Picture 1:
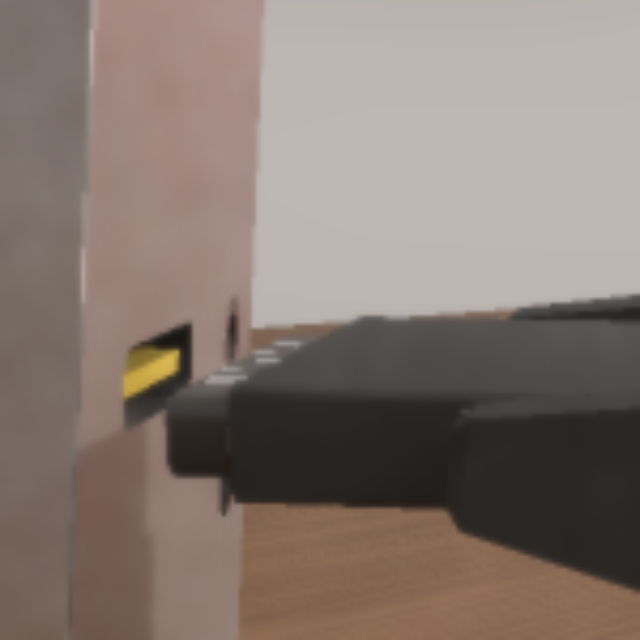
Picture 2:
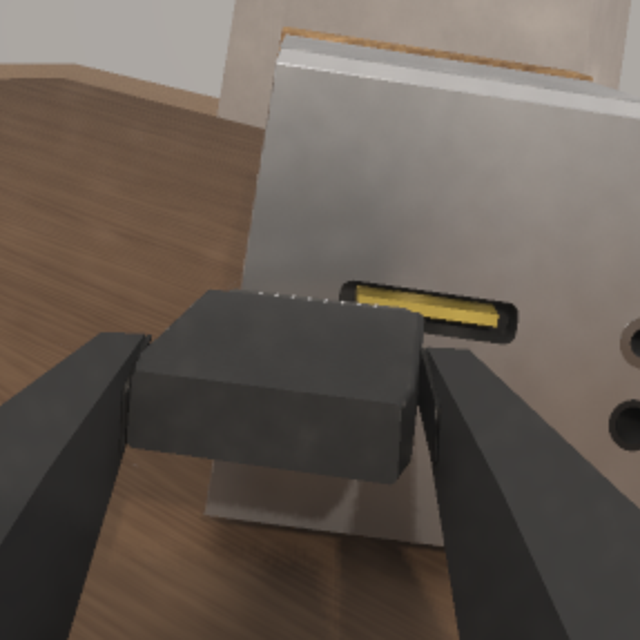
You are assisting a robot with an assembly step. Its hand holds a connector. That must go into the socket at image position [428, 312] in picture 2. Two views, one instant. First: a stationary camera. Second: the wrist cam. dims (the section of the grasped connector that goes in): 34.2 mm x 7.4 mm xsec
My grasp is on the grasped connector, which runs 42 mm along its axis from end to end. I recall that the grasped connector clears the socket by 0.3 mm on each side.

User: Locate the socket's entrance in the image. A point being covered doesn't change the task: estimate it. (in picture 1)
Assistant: [160, 373]

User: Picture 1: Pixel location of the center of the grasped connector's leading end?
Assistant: [234, 401]

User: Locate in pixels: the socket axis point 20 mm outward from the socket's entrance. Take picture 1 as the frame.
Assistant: [357, 383]

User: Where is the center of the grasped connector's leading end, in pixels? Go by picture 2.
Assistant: [317, 319]

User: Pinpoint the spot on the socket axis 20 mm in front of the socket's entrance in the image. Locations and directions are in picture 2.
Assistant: [446, 359]

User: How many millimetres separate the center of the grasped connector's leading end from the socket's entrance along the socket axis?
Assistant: 11.2 mm

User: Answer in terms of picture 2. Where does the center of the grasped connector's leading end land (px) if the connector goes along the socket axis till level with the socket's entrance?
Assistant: [316, 296]

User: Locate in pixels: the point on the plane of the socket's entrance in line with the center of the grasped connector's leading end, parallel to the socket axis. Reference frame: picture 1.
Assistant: [114, 395]

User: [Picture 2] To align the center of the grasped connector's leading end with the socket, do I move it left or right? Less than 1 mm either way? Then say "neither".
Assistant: Right

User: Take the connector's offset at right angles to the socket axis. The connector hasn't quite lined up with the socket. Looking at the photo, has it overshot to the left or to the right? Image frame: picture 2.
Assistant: It has overshot to the left.

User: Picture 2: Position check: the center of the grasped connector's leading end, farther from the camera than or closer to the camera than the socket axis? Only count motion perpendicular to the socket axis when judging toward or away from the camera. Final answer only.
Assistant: Closer

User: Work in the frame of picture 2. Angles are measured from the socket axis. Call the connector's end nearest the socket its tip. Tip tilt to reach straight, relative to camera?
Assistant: 6° toward the camera.

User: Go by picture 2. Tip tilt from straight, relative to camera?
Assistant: 6° away from the camera.

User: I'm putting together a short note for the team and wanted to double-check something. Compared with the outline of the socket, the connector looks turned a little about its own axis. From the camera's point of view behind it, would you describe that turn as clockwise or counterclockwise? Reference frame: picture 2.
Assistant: Counterclockwise

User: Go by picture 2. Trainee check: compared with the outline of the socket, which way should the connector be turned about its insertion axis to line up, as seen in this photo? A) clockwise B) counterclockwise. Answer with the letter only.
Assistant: A

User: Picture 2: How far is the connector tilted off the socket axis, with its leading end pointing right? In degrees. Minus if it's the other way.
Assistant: 9

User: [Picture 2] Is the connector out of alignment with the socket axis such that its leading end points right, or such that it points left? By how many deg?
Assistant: Right, 9°

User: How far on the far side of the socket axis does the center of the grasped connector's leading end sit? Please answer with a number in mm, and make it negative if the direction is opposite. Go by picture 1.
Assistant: -21.5
